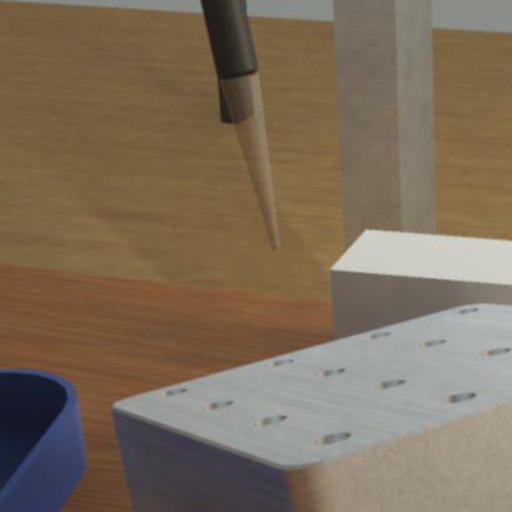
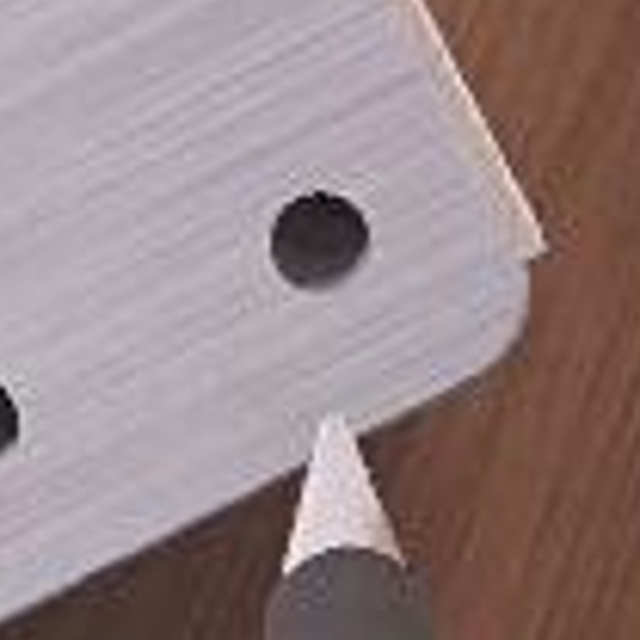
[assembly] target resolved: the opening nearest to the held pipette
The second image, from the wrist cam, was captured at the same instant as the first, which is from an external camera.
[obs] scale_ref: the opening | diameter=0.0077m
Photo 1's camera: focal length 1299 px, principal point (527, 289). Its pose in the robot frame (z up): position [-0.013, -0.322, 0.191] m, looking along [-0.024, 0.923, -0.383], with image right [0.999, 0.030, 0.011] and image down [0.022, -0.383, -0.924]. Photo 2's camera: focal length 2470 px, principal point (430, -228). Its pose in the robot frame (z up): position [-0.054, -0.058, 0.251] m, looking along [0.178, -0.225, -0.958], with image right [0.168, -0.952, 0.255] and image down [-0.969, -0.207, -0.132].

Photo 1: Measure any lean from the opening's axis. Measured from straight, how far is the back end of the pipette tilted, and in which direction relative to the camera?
3°, toward the camera
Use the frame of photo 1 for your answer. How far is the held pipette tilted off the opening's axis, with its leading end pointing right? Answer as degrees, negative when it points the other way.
+1
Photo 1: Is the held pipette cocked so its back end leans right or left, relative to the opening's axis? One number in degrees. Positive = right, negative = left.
-1
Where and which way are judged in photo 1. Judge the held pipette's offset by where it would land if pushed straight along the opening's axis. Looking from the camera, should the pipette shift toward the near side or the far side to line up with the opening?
Far side
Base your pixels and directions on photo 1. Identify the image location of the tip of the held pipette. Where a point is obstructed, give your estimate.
(276, 248)
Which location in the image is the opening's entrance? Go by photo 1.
(332, 438)
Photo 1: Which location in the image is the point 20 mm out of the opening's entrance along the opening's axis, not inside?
(313, 339)
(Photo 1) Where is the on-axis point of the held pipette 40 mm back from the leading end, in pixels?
(230, 35)
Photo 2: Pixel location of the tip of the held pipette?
(333, 424)
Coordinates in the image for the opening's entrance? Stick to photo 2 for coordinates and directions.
(320, 243)
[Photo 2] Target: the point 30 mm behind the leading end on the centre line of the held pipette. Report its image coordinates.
(346, 603)
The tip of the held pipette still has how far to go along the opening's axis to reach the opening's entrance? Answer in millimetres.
38.9 mm
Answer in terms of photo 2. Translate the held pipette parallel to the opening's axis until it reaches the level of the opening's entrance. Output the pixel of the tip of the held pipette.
(353, 288)
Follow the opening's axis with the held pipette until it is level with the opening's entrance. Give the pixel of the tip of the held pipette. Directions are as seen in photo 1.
(314, 445)
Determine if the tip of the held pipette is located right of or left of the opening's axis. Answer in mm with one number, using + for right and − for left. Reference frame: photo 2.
+2.5
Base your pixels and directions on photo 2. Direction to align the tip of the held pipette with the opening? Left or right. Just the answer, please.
left
